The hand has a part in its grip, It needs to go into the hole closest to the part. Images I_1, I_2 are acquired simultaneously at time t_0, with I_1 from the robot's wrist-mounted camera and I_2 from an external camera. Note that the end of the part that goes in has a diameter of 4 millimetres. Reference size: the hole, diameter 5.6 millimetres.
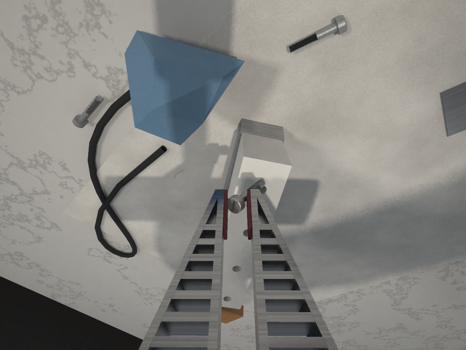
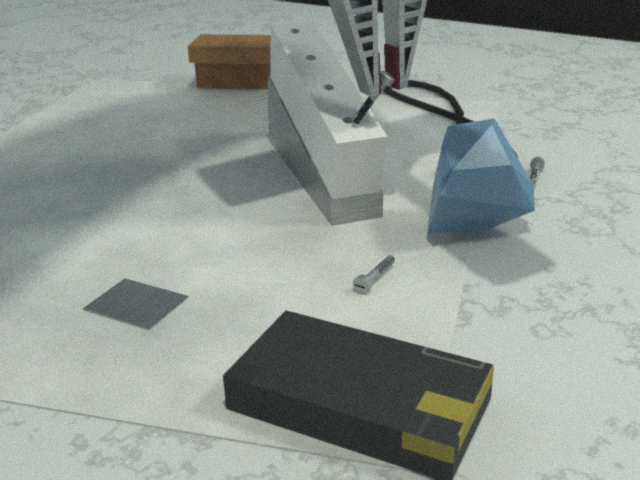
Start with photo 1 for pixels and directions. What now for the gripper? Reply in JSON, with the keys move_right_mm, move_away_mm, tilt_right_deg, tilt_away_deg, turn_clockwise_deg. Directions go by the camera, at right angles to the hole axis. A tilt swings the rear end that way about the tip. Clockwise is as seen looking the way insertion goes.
{"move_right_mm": -1.0, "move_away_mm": 5.7, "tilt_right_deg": 31, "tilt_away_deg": 11, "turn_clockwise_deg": 0}
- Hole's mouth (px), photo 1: [261, 189]
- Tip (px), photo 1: [262, 182]
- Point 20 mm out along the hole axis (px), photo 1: [264, 213]
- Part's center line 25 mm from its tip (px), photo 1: [235, 204]
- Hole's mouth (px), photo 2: [348, 120]
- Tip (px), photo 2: [355, 122]
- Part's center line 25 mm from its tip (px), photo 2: [385, 78]
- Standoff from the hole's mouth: 2.2 mm
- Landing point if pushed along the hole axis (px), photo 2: [354, 126]
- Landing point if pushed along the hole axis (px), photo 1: [261, 180]
